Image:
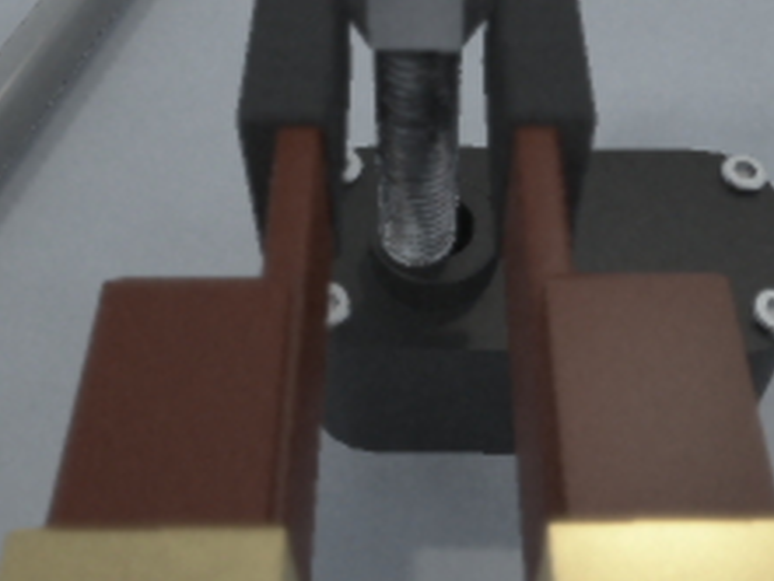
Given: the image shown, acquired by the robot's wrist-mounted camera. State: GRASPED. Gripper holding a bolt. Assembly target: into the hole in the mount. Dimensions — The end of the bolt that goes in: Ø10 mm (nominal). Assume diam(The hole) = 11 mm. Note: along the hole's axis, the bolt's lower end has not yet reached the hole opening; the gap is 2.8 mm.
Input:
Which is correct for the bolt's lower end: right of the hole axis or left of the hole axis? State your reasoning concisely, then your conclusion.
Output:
Tip at (417, 235), hole at (435, 225)
Gap along the axis ≈ 2.8 mm
Pushed straight in, it lands at (417, 247)
Its miss has a component of 17.4 px left
Scale that way ≈ 7.35 px/mm
Offset = 17.4 / 7.35 = 2.4 mm
=> Left
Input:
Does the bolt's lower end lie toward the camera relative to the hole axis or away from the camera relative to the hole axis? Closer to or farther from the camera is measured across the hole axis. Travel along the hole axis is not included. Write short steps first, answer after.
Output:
Tip at (417, 235), hole at (435, 225)
Gap along the axis ≈ 2.8 mm
Pushed straight in, it lands at (417, 247)
Its miss has a component of 22.6 px toward the camera
Scale that way ≈ 6.17 px/mm
Offset = 22.6 / 6.17 = 3.7 mm
=> Toward
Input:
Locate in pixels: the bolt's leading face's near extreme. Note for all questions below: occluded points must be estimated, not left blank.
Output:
(417, 266)
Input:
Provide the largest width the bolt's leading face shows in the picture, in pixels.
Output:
72 px
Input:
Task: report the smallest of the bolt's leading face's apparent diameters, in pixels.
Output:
60 px
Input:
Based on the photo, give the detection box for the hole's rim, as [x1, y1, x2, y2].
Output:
[395, 193, 474, 259]
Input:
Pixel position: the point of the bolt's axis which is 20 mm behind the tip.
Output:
(417, 140)
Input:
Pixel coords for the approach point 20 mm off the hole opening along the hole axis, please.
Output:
(437, 131)
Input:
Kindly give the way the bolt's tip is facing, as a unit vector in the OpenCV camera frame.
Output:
[-0.02, 0.70, 0.71]
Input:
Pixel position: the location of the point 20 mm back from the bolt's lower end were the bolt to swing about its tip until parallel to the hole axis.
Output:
(417, 140)
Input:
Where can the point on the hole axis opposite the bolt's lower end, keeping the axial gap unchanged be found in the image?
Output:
(435, 213)
